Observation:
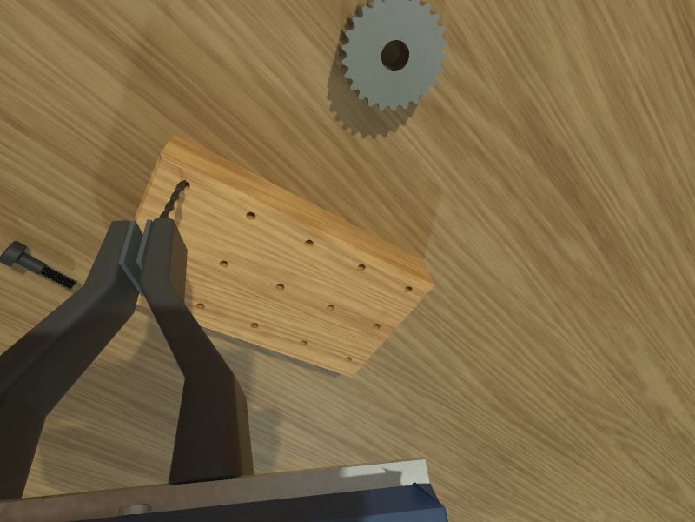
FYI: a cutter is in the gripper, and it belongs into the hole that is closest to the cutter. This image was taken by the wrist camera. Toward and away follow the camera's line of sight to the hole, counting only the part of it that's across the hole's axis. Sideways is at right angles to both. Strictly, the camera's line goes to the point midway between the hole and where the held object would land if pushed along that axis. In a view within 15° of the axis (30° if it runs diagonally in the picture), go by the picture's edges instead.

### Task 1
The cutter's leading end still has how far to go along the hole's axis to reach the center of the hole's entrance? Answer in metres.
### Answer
0.000 m
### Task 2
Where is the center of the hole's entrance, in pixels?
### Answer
(184, 185)
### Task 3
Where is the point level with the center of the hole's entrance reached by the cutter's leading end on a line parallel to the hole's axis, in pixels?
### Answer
(183, 182)
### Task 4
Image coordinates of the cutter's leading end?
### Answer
(183, 182)
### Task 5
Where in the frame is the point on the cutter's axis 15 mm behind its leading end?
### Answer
(173, 200)
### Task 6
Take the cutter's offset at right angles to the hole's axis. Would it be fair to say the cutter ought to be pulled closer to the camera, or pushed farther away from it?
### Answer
pushed
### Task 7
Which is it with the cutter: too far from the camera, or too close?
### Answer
Too close to the camera, 1 mm.
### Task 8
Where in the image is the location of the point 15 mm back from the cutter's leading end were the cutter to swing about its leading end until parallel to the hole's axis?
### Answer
(173, 200)
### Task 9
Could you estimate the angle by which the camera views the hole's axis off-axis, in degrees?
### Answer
29
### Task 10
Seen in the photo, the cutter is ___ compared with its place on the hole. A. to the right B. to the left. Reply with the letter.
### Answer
B
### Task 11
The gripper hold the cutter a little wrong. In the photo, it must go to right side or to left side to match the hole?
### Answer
Right side
